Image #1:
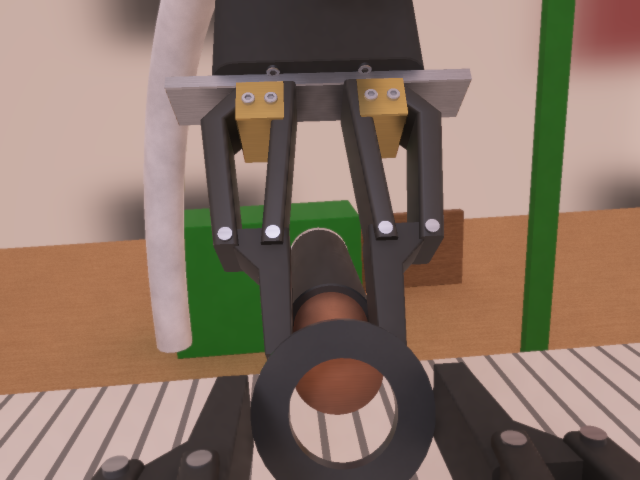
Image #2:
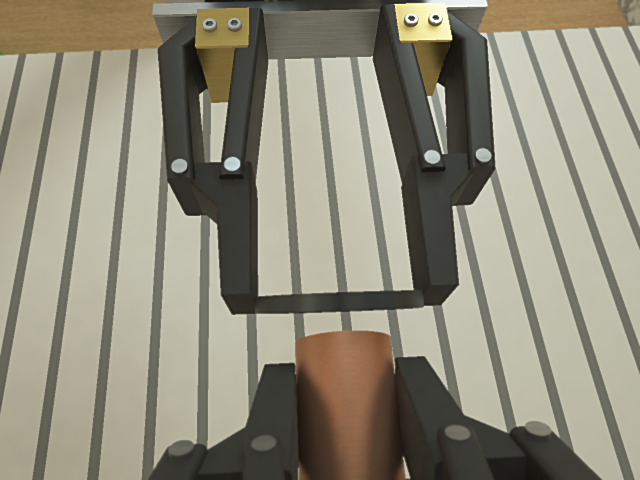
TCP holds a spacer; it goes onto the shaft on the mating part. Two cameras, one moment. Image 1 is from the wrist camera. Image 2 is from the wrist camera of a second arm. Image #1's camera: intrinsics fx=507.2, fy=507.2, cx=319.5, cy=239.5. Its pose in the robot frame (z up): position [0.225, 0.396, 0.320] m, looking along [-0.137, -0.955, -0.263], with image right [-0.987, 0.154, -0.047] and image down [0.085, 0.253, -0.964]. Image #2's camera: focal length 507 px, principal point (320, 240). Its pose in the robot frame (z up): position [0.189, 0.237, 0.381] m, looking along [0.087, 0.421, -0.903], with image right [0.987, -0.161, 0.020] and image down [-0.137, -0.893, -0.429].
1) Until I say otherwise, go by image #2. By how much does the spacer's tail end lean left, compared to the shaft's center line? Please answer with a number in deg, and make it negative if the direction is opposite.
-1
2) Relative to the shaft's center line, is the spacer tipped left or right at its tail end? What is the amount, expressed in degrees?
1° right
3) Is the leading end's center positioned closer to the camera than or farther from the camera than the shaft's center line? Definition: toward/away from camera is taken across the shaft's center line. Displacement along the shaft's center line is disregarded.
farther
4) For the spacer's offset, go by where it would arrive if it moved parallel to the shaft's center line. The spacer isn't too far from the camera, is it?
Yes, it is.
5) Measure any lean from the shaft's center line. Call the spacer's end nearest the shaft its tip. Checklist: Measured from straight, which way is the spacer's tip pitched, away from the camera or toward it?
The tip is pitched 15° away from the camera.
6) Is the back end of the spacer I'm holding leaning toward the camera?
Yes.
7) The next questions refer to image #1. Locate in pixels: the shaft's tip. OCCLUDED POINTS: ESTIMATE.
(338, 373)
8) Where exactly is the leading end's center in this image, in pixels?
(342, 408)
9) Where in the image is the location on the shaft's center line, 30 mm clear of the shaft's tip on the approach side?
(348, 435)
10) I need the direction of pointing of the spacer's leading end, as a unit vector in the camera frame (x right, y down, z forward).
[-0.02, 0.05, 1.00]
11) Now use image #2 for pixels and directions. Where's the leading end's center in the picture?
(339, 310)
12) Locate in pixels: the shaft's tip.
(342, 341)
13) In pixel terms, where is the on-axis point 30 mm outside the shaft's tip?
(335, 238)
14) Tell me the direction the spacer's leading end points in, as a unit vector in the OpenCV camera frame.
[0.04, 0.99, -0.12]
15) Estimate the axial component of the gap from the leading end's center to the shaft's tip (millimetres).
9.7
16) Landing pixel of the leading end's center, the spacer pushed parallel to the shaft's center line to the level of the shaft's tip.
(341, 344)
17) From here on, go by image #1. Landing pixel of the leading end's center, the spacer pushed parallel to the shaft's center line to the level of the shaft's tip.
(339, 390)
